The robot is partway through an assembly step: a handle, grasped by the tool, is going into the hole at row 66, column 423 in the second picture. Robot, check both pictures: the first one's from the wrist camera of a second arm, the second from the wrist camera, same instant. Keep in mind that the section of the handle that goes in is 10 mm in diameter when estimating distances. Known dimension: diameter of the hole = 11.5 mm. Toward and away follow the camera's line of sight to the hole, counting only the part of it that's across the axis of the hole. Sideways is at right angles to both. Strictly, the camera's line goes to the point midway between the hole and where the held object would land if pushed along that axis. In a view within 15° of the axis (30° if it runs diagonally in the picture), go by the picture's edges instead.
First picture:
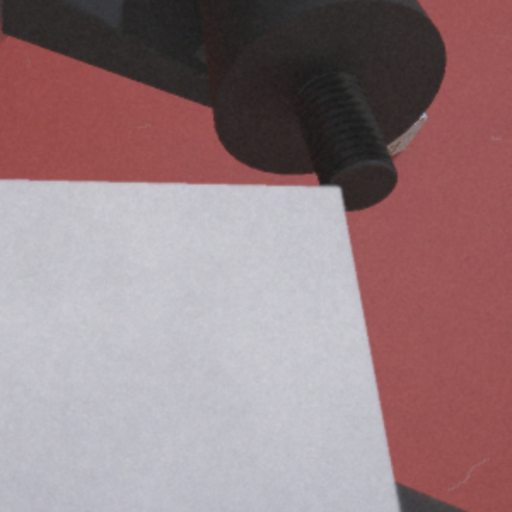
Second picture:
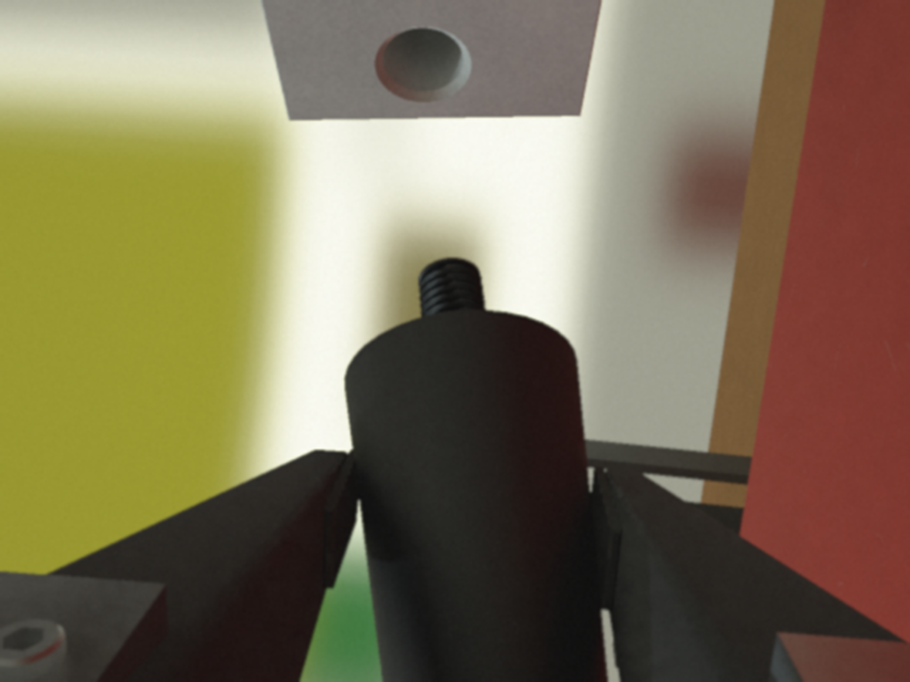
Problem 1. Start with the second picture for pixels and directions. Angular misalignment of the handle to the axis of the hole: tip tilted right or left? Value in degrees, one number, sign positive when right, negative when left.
-4
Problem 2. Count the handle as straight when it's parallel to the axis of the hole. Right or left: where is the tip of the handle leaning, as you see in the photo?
left
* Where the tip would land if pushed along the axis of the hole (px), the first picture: (385, 312)
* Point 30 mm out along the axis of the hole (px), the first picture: (187, 113)
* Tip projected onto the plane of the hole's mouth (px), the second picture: (447, 176)
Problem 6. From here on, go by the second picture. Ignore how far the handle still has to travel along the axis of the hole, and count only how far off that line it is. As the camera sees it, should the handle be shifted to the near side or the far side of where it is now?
the near side
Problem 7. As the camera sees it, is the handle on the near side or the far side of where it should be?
the far side
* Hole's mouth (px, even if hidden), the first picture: (203, 292)
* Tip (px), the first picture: (361, 188)
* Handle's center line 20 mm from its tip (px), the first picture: (325, 90)
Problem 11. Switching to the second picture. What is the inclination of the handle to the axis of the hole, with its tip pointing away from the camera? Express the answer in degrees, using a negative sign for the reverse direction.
+5
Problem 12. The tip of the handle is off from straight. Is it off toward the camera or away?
away
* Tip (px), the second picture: (449, 276)
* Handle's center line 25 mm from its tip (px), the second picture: (465, 418)
